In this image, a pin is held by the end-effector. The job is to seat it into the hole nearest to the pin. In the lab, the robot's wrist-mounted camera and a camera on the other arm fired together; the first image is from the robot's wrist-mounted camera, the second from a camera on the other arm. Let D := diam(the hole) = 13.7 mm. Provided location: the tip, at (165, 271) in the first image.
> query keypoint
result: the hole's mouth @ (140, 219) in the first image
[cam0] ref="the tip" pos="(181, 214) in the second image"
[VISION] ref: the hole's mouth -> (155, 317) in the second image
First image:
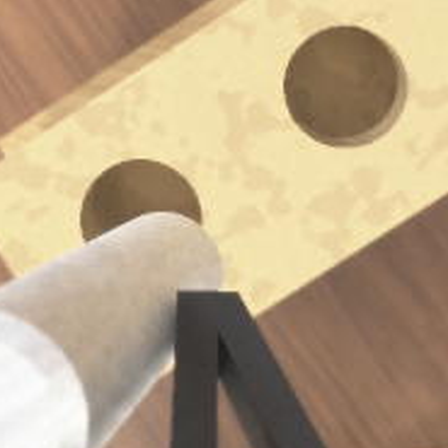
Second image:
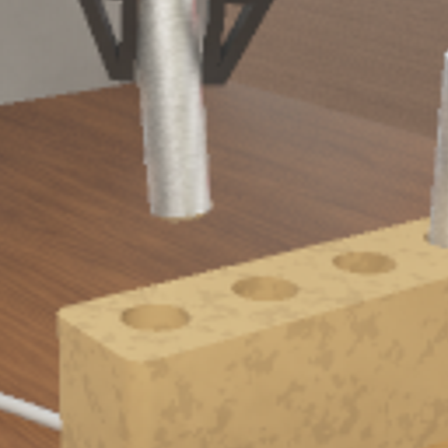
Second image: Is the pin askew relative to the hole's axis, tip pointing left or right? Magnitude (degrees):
right, 5°
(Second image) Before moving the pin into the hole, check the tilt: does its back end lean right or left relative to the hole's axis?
left
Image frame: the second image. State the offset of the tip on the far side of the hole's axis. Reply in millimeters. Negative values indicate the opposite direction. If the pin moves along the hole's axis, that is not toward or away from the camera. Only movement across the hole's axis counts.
-1
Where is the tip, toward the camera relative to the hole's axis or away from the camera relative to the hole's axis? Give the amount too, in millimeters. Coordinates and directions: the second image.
toward, 1 mm
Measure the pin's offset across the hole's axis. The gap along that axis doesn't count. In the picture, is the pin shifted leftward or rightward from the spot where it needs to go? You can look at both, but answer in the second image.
It's shifted rightward.
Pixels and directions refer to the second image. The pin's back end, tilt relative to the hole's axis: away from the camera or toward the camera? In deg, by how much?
away, 4°
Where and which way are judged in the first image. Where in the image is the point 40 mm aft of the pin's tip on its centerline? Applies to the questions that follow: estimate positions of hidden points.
(47, 366)
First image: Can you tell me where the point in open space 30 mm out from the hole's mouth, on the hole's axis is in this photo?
(103, 279)
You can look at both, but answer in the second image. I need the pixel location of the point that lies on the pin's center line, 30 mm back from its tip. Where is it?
(168, 54)
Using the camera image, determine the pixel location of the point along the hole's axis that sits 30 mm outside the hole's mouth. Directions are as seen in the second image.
(156, 168)
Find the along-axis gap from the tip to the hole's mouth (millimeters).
21 mm
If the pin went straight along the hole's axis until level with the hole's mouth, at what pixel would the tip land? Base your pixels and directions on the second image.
(179, 319)
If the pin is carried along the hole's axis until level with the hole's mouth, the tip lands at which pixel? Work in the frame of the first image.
(182, 230)
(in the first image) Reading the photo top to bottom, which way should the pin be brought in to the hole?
Toward the top
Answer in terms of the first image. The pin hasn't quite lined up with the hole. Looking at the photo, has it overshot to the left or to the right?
It has overshot to the right.
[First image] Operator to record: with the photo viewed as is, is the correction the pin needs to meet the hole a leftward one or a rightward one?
Leftward
